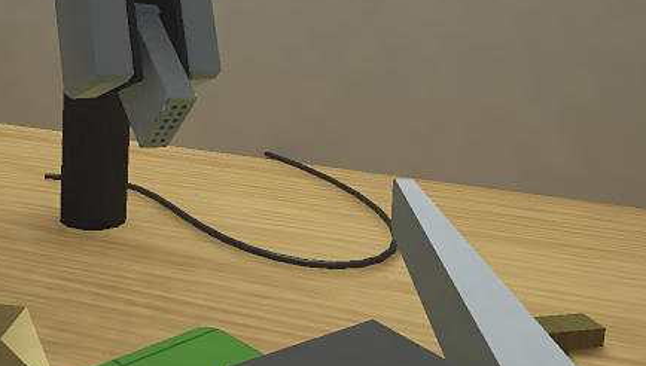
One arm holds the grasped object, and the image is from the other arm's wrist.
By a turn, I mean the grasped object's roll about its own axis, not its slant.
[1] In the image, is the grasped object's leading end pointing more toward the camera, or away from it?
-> Toward
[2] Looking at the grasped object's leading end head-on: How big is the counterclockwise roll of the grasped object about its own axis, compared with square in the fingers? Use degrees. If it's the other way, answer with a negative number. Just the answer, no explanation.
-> -4.8
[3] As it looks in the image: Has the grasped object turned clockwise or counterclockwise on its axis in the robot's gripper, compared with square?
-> Clockwise
